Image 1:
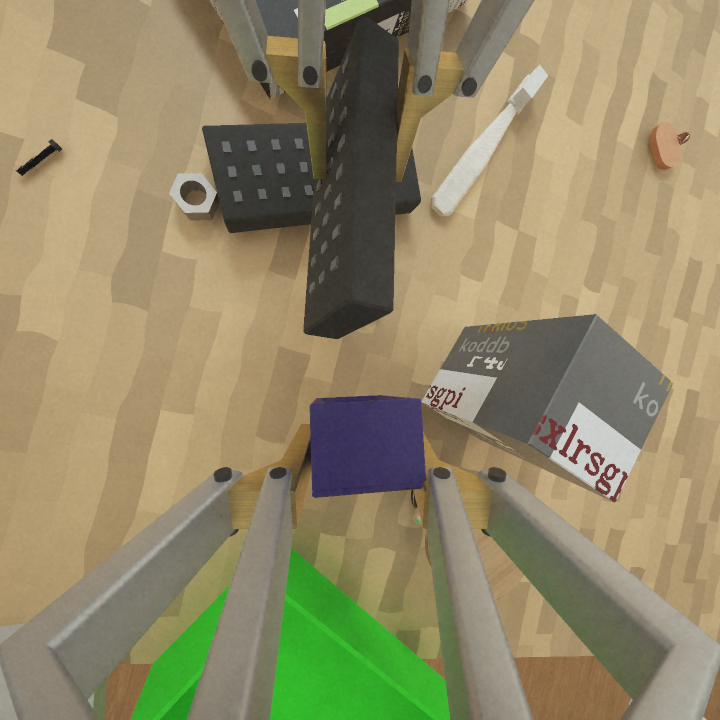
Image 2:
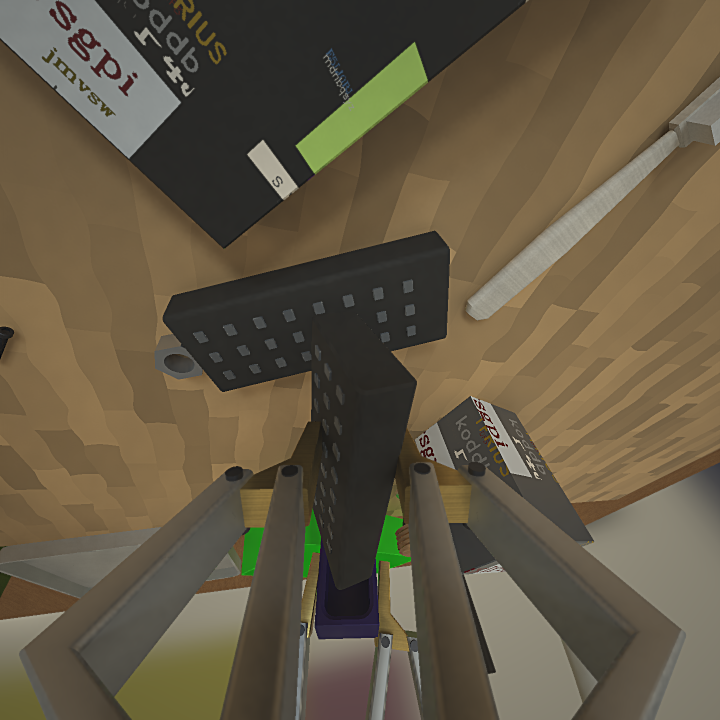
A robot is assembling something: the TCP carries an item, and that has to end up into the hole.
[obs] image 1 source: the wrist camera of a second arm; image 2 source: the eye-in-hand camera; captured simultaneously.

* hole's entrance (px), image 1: (355, 398)
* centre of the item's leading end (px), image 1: (342, 324)
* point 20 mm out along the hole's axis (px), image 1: (353, 345)
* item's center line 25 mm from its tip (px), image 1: (345, 263)
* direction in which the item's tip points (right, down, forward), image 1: [-0.04, 0.98, -0.17]
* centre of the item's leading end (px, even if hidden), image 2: (338, 534)
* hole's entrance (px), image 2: (347, 555)
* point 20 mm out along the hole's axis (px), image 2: (346, 539)
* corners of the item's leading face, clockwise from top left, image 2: (311, 499), (338, 490), (371, 575), (338, 589)
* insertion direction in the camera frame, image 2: [0.00, 0.80, 0.60]
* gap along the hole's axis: 28 mm
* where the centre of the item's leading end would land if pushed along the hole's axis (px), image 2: (340, 557)
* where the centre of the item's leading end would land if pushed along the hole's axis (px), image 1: (345, 398)

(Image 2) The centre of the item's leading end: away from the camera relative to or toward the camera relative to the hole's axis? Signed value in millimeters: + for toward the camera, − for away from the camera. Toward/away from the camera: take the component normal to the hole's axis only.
0

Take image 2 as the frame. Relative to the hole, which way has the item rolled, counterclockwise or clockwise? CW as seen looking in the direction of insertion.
counterclockwise

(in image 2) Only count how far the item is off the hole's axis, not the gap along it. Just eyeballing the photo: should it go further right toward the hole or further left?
It should go further right.

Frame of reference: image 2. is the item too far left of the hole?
yes

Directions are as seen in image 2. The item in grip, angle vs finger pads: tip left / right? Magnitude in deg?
left, 5°

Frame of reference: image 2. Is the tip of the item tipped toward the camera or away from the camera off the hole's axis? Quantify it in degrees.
toward, 4°

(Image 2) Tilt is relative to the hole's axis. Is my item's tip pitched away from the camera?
No.

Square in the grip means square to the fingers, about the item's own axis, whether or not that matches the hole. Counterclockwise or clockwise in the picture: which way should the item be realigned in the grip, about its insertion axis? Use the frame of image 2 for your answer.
clockwise

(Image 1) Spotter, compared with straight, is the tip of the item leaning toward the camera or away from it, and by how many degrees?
Toward the camera, 5°

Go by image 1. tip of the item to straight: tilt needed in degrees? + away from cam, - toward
+5°
